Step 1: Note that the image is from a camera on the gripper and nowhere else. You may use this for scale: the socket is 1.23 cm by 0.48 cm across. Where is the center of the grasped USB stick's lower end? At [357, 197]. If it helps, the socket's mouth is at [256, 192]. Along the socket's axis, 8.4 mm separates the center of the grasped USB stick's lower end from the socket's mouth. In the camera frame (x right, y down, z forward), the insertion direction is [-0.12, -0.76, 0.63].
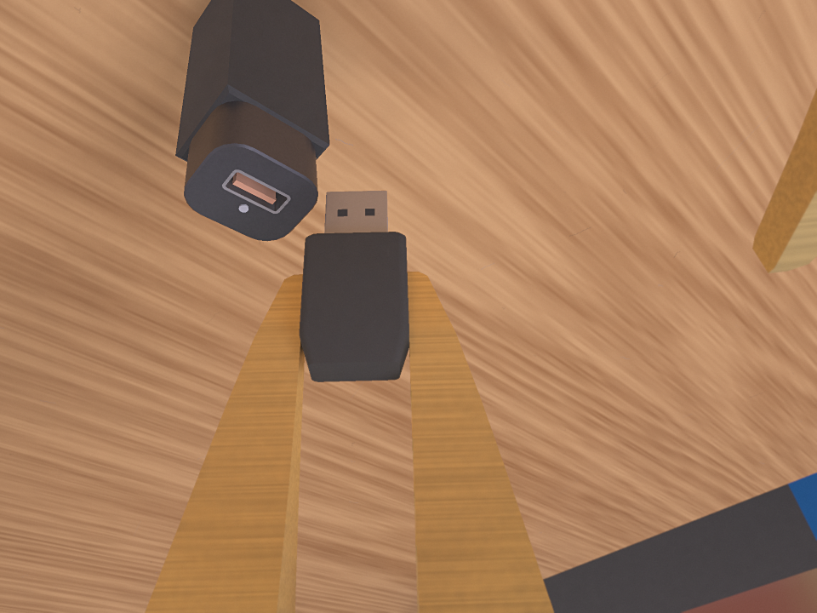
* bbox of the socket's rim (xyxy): [224, 171, 288, 211]
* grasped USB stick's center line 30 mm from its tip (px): [355, 327]
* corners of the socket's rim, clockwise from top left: [236, 171], [288, 197], [275, 211], [224, 186]
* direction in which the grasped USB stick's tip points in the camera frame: [-0.03, -0.84, 0.54]
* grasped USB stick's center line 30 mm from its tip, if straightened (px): [370, 313]
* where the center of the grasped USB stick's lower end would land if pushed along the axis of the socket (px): [354, 170]
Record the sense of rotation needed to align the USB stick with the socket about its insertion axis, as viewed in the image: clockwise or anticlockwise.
clockwise
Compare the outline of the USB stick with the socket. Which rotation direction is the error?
Counterclockwise
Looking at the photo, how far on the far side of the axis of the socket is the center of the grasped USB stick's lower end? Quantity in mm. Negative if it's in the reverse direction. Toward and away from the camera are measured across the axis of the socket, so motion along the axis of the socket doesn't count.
-5.2
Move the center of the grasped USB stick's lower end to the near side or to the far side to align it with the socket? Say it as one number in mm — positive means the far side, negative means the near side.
5.2
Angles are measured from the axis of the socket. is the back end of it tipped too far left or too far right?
left
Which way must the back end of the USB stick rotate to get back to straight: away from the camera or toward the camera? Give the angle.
Toward the camera, 8°
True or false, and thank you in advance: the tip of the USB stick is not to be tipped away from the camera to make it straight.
False
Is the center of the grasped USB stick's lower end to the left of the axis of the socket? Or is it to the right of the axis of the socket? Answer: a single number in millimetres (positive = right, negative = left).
20.2
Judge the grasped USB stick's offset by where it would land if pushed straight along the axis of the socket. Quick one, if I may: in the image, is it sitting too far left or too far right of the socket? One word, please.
right
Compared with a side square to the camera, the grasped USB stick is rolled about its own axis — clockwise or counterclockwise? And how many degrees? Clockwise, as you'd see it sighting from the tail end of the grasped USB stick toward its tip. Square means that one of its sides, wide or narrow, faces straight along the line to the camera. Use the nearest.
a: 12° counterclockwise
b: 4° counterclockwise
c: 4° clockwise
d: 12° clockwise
b
